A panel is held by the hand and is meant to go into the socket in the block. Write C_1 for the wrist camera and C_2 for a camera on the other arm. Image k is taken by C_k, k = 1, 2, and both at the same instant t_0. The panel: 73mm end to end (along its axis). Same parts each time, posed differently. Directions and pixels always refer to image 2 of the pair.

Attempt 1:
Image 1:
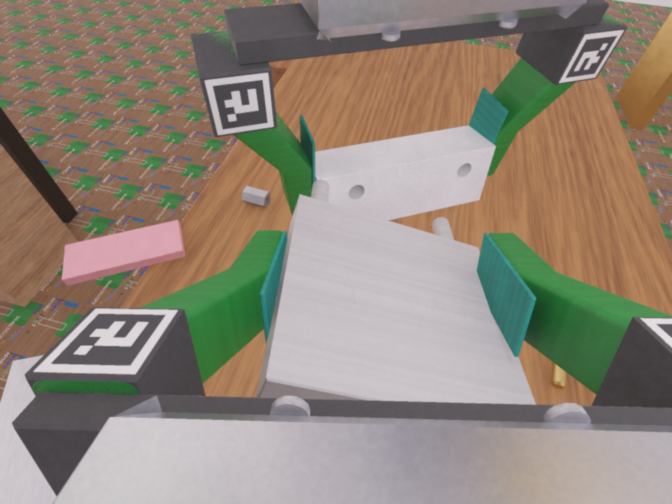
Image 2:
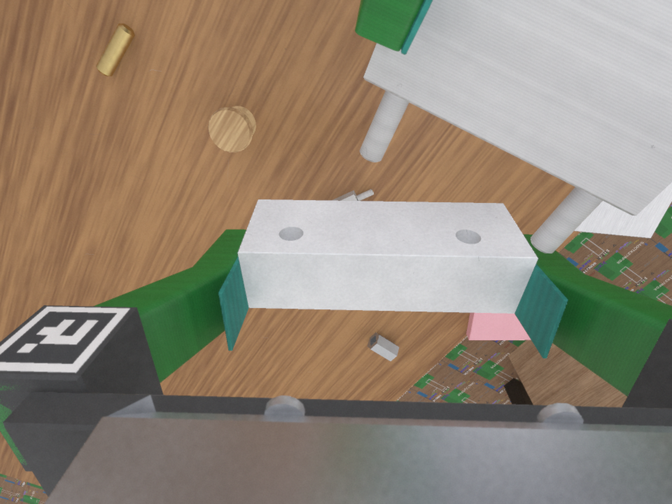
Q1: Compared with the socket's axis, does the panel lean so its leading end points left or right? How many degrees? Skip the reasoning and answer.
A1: 20 degrees left
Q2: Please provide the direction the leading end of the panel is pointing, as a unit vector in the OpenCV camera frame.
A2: [-0.35, 0.72, 0.60]
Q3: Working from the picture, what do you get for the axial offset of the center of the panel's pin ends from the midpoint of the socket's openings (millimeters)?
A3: 10.1

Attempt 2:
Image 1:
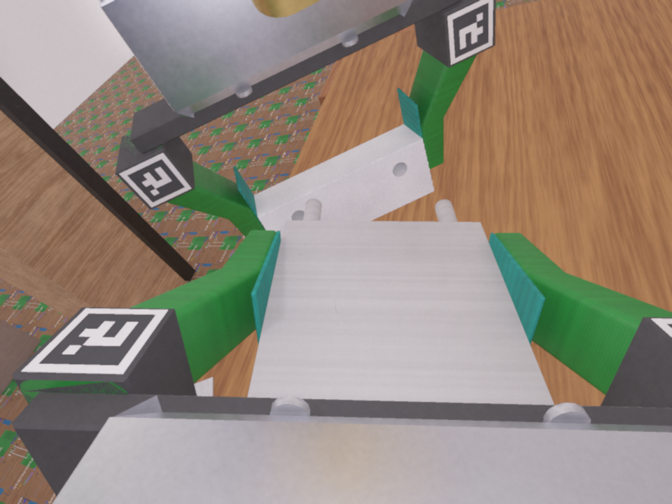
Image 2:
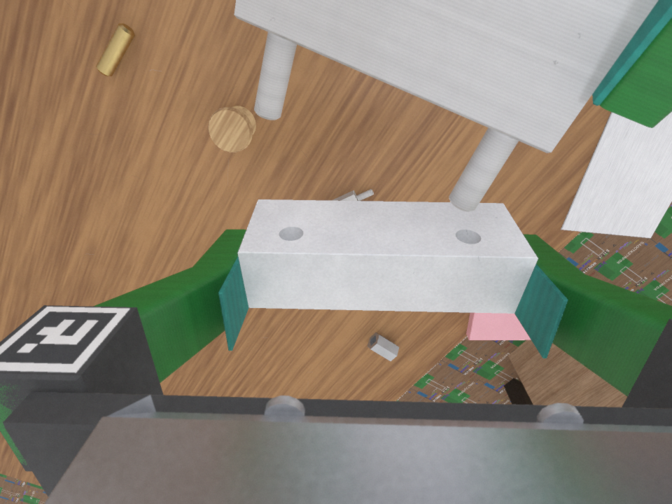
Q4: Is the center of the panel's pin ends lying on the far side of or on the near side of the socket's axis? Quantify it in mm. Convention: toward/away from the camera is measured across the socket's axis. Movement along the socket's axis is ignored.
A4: 4.8 mm to the near side
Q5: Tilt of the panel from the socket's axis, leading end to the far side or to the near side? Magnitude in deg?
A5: 2 degrees to the near side
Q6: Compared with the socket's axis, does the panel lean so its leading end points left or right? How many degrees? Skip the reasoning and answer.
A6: 17 degrees left
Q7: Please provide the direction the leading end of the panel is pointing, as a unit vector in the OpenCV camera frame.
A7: [-0.30, 0.75, 0.58]
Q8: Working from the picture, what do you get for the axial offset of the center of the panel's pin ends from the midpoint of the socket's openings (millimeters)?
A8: 22.0

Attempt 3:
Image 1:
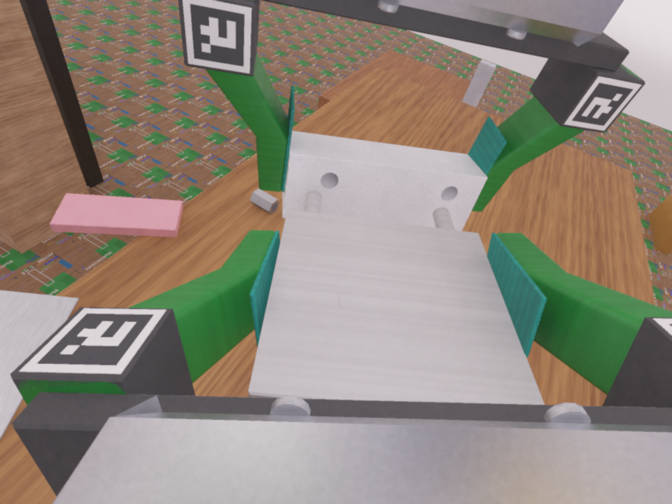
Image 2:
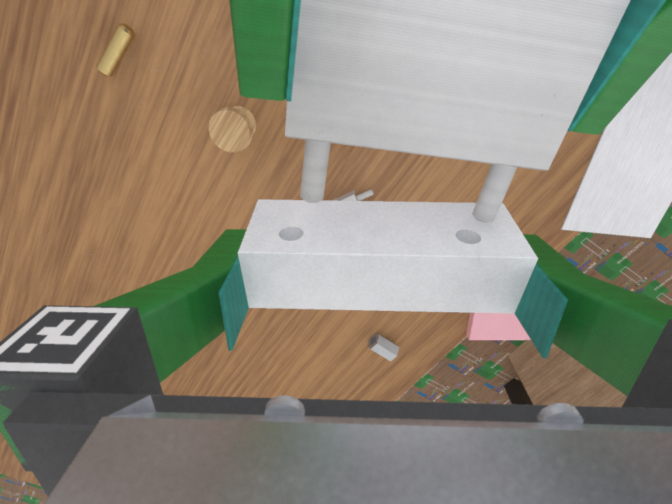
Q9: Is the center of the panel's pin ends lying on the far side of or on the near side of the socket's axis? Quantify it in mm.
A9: 5.1 mm to the far side
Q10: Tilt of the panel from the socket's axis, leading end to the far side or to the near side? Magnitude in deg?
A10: 5 degrees to the near side
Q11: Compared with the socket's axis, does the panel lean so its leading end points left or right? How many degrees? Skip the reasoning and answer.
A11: 7 degrees left
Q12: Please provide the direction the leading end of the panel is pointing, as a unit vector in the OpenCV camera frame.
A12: [-0.14, 0.82, 0.55]
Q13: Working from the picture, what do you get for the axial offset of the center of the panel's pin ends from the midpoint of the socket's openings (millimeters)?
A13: 5.0

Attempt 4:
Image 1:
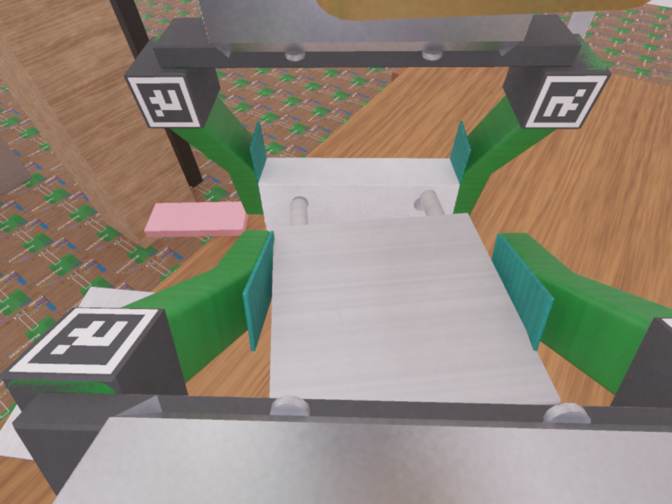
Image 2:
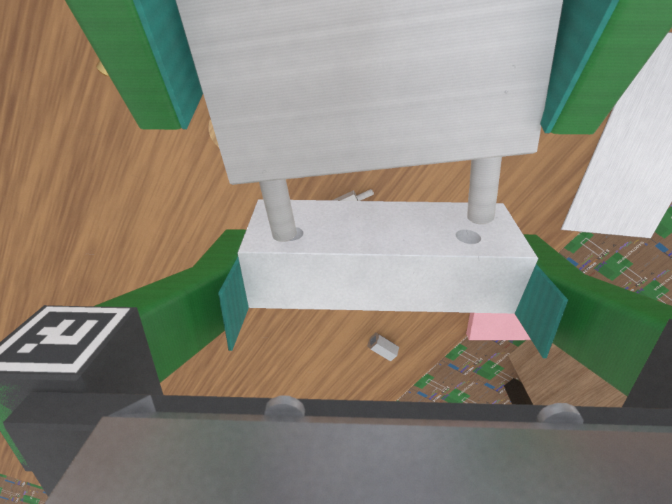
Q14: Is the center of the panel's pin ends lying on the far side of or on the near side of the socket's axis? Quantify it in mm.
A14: 6.1 mm to the near side
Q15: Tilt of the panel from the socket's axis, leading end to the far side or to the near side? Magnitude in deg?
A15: 4 degrees to the near side
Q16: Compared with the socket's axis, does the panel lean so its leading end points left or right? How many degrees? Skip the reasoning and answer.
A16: 8 degrees right
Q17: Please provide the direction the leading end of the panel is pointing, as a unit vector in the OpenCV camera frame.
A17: [0.12, 0.83, 0.54]
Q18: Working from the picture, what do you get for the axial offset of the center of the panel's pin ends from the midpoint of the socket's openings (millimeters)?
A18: 6.1
